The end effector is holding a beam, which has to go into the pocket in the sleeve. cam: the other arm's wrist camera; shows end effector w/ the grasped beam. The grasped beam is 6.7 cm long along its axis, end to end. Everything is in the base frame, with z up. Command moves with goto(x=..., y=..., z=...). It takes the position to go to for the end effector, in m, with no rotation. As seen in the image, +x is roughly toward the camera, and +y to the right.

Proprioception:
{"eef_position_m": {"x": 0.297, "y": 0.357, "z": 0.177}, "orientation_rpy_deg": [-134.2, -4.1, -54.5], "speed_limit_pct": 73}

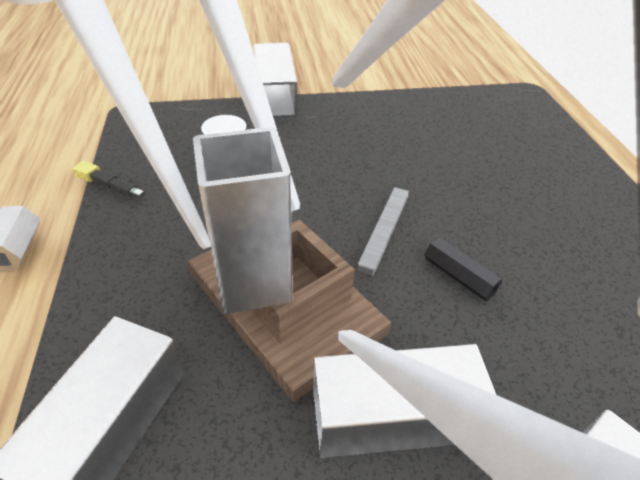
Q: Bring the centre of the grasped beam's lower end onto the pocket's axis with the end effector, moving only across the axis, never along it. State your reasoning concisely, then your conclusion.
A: Now at {"x": 0.297, "y": 0.357, "z": 0.177}
Move by {"x": -0.012, "y": 0.016, "z": 0.000}
x: 0.297 - 0.012 = 0.285
y: 0.357 + 0.016 = 0.373
z: 0.177 + 0.000 = 0.177
So: goto(x=0.285, y=0.373, z=0.177)

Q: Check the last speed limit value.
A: 73%
